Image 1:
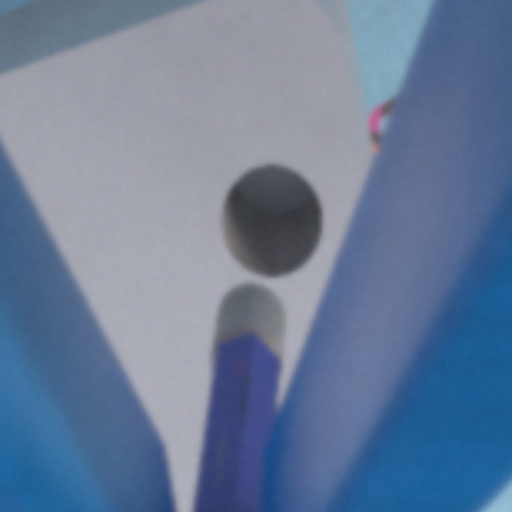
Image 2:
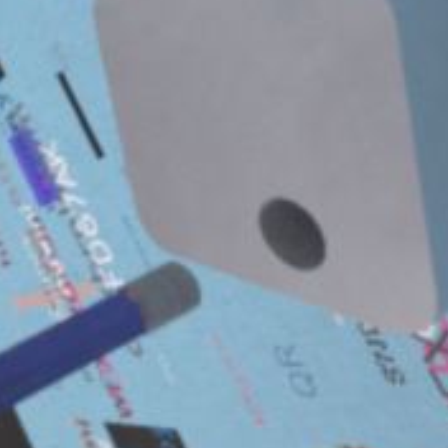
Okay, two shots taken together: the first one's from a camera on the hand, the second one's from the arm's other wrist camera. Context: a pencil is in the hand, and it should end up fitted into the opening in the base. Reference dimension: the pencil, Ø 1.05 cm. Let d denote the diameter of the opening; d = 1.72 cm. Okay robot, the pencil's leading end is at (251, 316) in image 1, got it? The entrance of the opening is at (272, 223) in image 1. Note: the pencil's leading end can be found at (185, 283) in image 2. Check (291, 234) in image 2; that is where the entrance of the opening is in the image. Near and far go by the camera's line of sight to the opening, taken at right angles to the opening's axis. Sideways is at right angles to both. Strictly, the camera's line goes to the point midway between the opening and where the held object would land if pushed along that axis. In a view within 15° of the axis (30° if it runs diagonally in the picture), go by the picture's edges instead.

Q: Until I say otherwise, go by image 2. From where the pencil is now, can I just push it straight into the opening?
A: Yes. It's lined up and straight, so slide it straight in.

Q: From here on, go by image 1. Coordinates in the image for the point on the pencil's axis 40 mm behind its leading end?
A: (234, 469)

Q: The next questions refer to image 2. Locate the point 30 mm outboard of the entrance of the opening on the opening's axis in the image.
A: (189, 289)

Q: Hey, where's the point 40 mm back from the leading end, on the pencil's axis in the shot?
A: (25, 368)

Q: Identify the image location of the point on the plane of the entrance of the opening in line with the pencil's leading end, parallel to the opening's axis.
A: (290, 226)

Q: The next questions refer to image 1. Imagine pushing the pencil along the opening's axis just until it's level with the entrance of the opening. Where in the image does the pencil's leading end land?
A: (261, 225)

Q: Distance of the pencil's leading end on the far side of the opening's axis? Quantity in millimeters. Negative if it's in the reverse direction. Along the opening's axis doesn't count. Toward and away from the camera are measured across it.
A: +1

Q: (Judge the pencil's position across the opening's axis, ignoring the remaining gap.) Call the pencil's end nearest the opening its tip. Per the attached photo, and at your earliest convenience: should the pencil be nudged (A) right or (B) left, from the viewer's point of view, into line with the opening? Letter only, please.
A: A

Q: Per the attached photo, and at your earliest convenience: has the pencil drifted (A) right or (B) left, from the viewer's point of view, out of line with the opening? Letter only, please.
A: B
